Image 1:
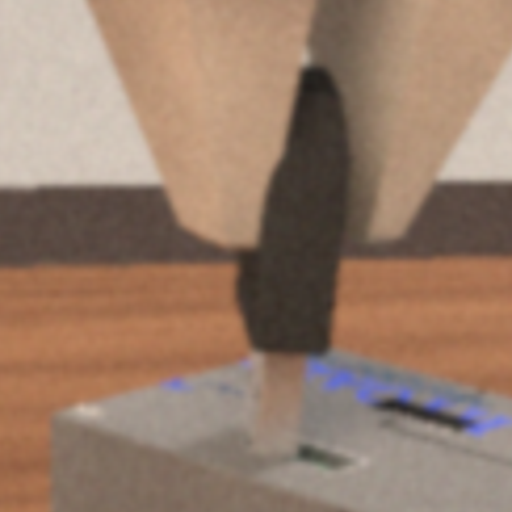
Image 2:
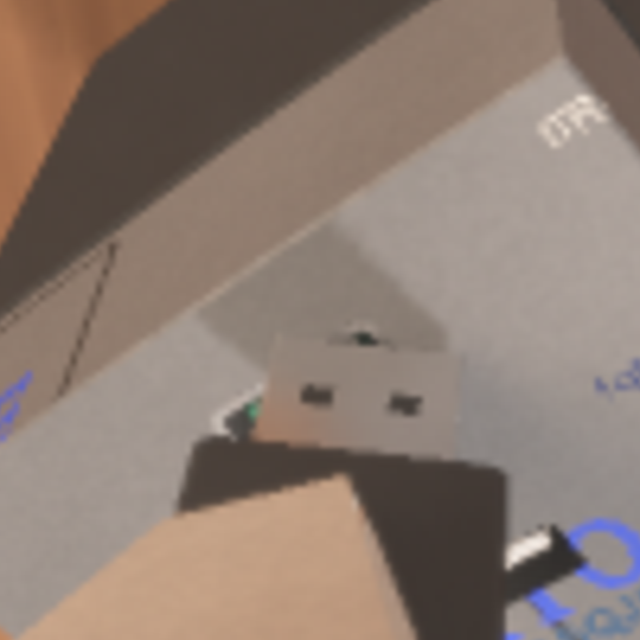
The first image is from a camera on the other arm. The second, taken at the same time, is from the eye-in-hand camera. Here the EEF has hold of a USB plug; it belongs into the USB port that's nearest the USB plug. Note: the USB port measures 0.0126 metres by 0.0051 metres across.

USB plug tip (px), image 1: (270, 437)
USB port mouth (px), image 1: (303, 452)
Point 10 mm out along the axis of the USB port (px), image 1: (308, 359)
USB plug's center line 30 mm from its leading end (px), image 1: (297, 154)
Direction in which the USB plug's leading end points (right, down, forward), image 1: [-0.11, 0.88, 0.47]
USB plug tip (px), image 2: (367, 370)
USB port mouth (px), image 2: (314, 400)
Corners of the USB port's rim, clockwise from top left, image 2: (218, 421), (364, 327), (414, 379), (268, 468)
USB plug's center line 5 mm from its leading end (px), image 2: (360, 421)
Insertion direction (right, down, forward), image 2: [0.01, -0.60, 0.80]
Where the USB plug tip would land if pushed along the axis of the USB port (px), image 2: (368, 365)
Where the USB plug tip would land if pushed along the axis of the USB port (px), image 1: (270, 442)
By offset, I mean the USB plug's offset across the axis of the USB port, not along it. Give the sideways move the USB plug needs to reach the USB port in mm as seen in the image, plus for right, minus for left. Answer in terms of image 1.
+3.6 mm
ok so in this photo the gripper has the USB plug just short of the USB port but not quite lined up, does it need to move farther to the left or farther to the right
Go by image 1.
farther to the right
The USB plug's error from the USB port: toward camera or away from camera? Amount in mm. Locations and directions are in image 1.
Away from camera, 2.9 mm.
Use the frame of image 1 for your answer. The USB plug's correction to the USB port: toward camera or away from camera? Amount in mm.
Toward camera, 2.9 mm.
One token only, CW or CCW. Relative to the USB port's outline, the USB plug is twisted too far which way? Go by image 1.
CW
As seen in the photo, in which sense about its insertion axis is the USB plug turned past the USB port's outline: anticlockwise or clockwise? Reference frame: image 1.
clockwise
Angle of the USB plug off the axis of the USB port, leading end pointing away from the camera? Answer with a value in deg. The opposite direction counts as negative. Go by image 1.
2
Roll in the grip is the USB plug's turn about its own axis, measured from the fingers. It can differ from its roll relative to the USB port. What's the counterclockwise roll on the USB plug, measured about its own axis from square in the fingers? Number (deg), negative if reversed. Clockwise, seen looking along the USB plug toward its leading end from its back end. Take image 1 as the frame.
-23
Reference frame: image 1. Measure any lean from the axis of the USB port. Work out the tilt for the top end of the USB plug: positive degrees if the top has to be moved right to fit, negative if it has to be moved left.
-3°
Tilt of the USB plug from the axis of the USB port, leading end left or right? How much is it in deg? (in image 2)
Right, 2°
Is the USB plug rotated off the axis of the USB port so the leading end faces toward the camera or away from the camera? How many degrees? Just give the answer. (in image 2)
Toward, 3°
